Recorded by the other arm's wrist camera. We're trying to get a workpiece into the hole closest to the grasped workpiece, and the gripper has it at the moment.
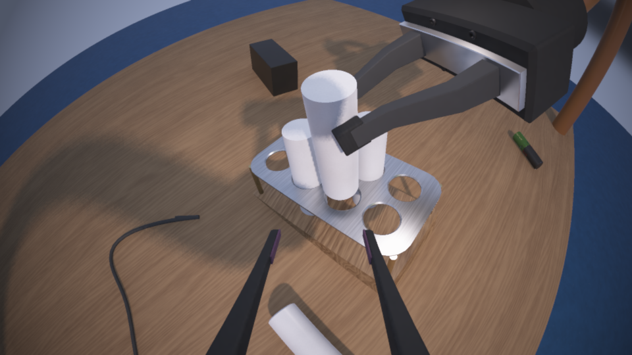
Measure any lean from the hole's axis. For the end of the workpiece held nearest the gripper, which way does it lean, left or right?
left

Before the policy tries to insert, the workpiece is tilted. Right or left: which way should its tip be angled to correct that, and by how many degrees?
Left, 2 degrees

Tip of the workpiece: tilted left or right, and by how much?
Right by 2°

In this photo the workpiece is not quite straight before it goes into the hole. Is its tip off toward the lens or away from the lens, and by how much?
Away from the lens, 9°
